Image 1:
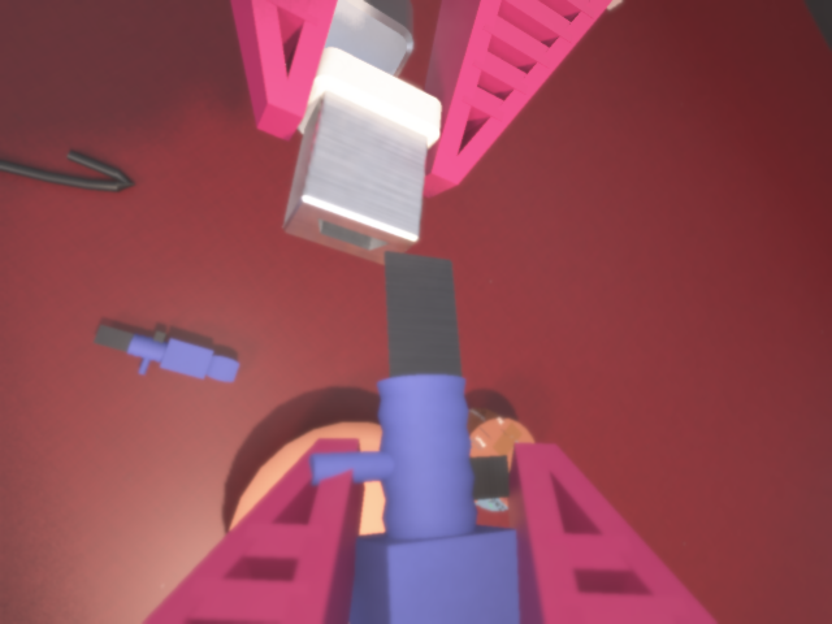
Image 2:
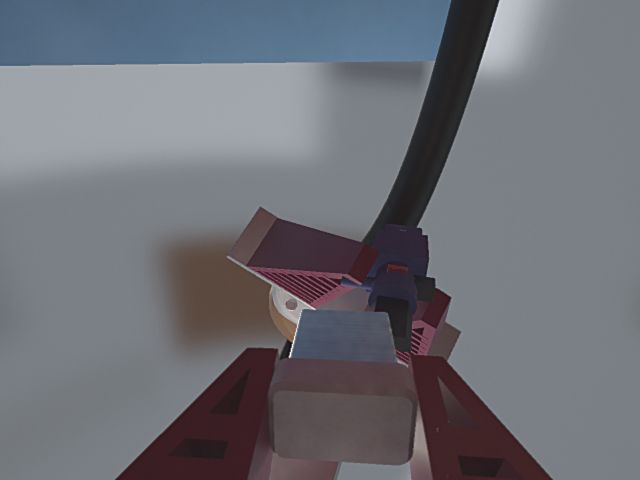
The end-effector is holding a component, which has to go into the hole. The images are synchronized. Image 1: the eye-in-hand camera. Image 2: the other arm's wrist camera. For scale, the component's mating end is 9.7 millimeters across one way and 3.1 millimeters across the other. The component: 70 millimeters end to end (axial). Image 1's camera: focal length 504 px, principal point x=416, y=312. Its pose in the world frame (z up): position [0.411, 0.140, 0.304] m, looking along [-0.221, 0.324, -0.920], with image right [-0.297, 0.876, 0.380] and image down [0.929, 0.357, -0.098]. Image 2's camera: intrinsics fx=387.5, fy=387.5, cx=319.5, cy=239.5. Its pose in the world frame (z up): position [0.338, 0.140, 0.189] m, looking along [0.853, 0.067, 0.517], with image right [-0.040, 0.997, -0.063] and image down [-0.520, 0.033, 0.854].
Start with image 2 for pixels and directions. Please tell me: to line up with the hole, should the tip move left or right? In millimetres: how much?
left, 8 mm

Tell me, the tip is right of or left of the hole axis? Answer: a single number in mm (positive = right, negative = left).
8

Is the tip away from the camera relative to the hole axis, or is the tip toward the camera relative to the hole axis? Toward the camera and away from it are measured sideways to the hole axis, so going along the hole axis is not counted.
away

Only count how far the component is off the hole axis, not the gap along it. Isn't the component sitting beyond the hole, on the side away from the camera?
Yes

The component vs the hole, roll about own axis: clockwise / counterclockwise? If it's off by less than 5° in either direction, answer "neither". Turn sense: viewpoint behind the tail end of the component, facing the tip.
neither

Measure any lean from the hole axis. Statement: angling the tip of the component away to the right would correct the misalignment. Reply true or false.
true
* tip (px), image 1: x=413, y=259
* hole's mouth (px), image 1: x=350, y=236
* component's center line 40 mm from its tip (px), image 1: x=435, y=602
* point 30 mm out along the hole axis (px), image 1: x=312, y=476
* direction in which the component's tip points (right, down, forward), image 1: [-0.06, -0.95, 0.31]
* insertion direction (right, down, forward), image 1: [0.08, -0.92, 0.39]
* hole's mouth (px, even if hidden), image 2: x=343, y=332
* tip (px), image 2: x=386, y=341
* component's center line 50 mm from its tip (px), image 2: x=399, y=255
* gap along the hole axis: 2 mm
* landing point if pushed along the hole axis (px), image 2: x=387, y=346
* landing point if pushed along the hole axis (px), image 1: x=415, y=247

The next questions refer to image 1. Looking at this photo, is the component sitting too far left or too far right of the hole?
It's sitting too far right.

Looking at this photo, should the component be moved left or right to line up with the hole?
It should be moved left.
